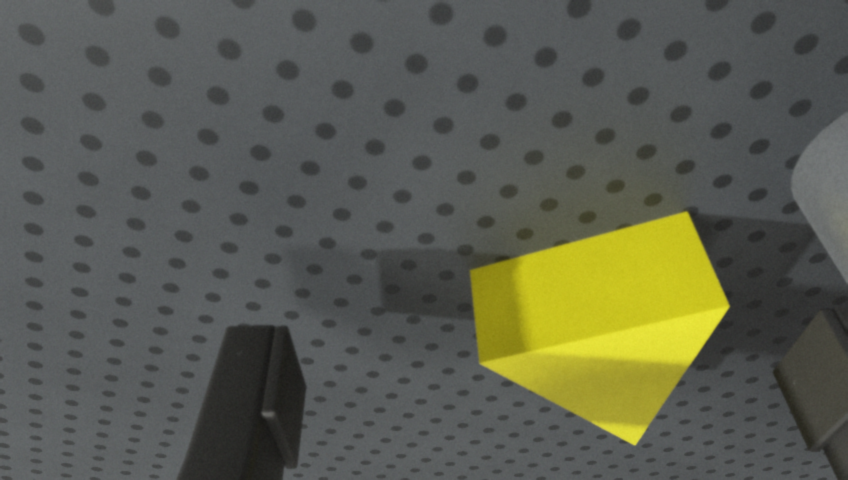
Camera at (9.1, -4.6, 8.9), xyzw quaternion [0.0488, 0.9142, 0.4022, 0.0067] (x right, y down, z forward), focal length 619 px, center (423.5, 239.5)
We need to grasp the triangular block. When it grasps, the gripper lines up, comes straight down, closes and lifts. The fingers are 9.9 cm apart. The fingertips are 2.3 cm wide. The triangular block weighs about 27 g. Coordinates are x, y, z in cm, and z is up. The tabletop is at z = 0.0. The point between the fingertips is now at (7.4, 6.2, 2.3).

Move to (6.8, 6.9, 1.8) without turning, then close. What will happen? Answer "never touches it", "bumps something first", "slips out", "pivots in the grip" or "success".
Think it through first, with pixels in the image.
Open fingertips: (340, 355) and (806, 340)
Their height above the table: 1.8 cm
Way in: clear.
The fingers overlap it by 0.6 cm from their tips.
Width at the pads: 4.3 cm
Once gripped, the pads press on it head-on.
Weight: about 27 g
Center of mass: (600, 331), 0.6 cm horizontally from the middle of where it's gripped
The pads can hold that.
Answer: success

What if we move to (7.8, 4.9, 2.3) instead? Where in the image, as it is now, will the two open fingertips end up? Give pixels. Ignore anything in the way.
(263, 318) and (800, 302)
